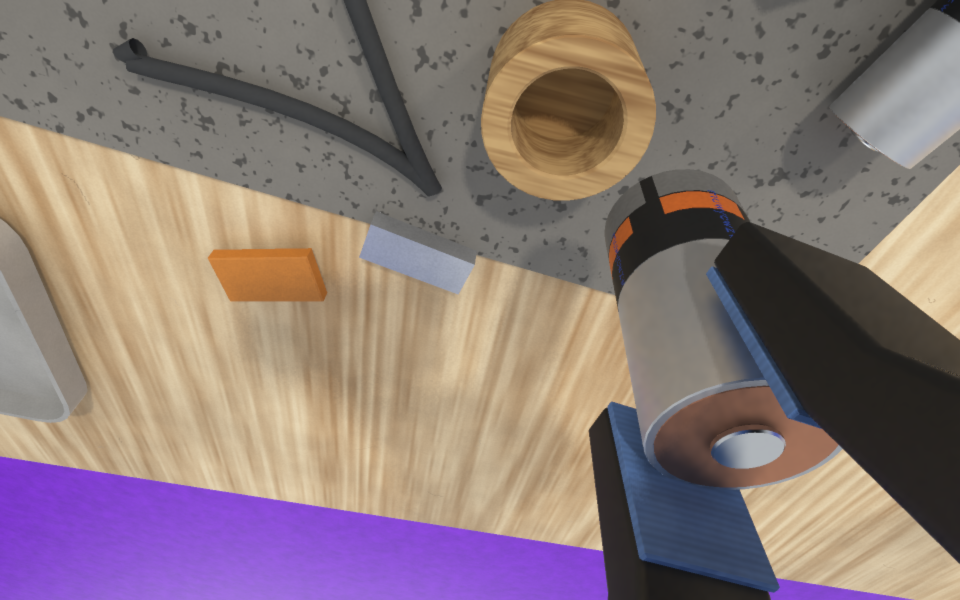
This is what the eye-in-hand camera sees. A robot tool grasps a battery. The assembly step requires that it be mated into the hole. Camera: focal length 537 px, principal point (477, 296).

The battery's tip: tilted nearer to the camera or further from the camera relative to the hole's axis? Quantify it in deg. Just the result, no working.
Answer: nearer, 0.5°

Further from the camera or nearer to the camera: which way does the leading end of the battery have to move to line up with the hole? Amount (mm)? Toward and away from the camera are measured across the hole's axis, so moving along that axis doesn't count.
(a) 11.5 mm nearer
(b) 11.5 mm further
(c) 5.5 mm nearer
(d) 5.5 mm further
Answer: a

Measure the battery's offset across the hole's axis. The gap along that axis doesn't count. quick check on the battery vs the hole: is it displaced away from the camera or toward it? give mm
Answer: away from the camera, 11.5 mm

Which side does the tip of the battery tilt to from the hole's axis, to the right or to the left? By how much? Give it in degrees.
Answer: left, 1.1°

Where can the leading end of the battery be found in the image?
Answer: (670, 226)

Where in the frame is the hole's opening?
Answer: (566, 127)

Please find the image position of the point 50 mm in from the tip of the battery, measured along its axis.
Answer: (745, 442)

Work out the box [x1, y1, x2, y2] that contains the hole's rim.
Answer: [511, 70, 624, 176]

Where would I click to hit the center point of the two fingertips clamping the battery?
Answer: (711, 361)

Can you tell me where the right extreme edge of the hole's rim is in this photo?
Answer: (623, 111)

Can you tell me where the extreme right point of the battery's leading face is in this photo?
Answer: (739, 210)

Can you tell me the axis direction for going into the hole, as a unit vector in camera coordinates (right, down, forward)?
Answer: [0.09, -0.67, 0.74]

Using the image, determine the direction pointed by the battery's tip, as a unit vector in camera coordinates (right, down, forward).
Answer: [0.07, -0.67, 0.74]

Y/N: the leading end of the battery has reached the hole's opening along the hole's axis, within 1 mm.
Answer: no

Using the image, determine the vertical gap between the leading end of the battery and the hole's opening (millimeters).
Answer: 32.8 mm

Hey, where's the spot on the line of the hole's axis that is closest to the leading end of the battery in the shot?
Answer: (572, 199)

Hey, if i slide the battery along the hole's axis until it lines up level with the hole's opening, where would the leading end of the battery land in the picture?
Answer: (646, 150)

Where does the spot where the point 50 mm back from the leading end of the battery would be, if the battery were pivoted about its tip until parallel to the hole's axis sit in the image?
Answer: (737, 441)
